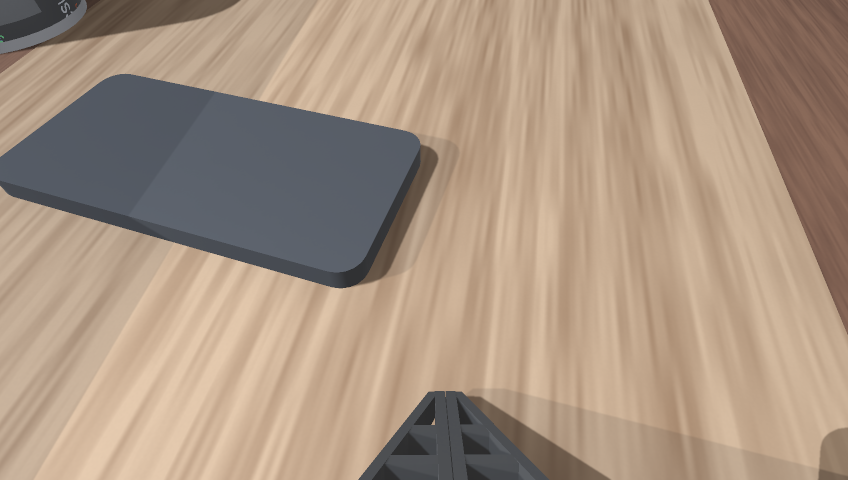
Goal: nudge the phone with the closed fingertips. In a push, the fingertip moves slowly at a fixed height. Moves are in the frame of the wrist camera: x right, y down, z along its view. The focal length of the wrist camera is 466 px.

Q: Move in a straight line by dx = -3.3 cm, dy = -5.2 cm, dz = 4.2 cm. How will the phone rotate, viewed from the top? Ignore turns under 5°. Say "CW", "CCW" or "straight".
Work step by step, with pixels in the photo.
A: The push goes from (444, 401) to (342, 206).
In the photo, it goes mostly up.
The center of mass is at (214, 162).
The push's line passes right of the center of mass.
Pushing up, right of the center of mass, turns it counterclockwise.
Answer: CCW
